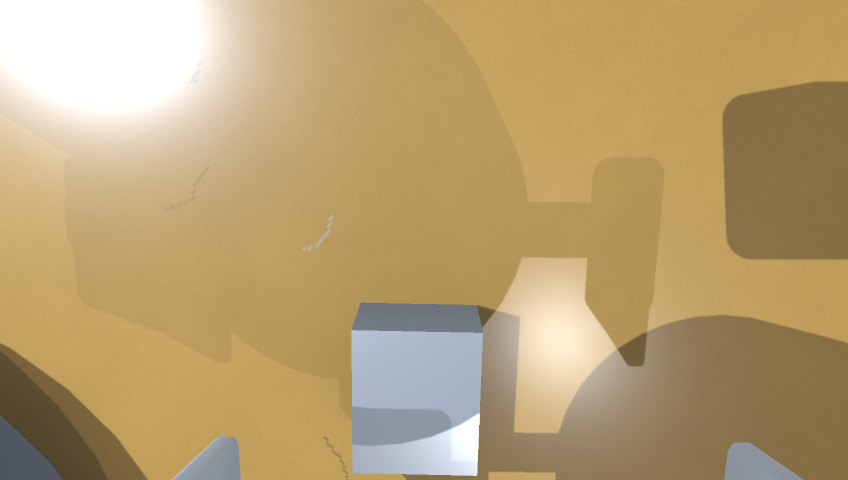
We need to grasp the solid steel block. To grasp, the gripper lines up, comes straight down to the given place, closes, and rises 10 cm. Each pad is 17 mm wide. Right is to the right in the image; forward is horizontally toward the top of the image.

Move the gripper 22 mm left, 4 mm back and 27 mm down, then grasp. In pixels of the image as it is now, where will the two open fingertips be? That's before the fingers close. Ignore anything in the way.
[178, 420] and [568, 424]

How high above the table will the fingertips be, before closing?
10 mm

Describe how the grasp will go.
It's held firmly, and lifts cleanly.
